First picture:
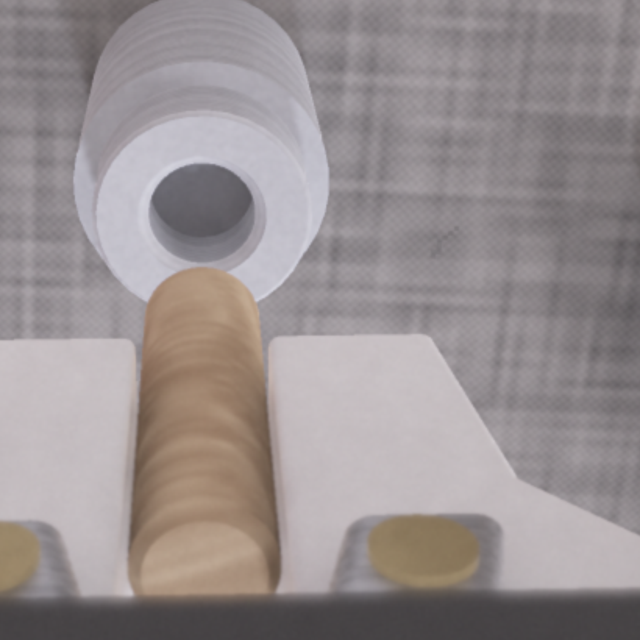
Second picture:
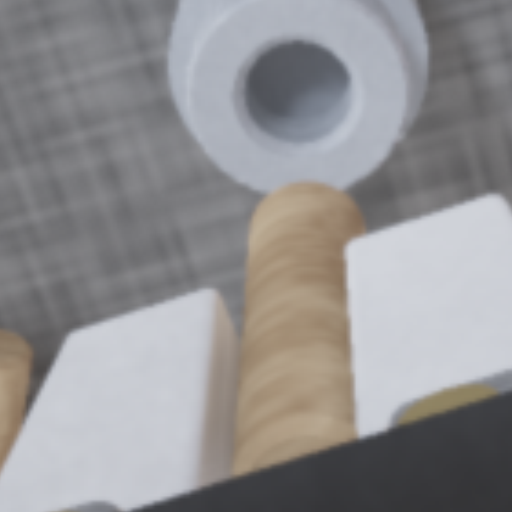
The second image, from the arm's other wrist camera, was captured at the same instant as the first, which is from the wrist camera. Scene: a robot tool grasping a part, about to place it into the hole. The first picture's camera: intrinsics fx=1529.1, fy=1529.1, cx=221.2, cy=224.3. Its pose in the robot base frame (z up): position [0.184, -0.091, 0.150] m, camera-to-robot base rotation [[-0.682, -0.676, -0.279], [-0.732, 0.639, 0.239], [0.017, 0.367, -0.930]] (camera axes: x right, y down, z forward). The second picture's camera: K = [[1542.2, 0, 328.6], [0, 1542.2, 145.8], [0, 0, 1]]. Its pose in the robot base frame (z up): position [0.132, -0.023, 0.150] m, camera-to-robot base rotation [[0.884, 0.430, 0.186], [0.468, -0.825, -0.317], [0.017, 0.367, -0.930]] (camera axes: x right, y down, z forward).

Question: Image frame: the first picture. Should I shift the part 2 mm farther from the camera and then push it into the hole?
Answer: Yes. It's already straight, so go ahead.
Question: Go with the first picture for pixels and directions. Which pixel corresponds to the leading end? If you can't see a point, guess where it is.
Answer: (201, 315)
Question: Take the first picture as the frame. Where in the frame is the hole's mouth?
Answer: (202, 217)
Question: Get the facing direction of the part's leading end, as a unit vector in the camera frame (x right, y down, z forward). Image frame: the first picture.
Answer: [-0.02, -0.37, 0.93]
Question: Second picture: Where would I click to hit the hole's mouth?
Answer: (298, 96)
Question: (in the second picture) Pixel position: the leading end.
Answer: (307, 229)
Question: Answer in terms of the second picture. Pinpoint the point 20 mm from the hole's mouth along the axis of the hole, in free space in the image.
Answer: (298, 195)
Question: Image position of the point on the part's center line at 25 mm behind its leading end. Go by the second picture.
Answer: (309, 430)
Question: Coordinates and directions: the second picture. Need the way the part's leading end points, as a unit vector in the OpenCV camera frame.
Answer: [-0.02, -0.37, 0.93]
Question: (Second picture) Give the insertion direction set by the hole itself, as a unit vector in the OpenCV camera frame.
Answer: [-0.02, -0.37, 0.93]
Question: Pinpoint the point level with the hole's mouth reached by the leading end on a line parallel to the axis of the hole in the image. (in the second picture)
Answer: (306, 113)
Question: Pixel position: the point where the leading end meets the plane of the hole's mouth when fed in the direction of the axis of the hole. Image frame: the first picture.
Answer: (200, 199)
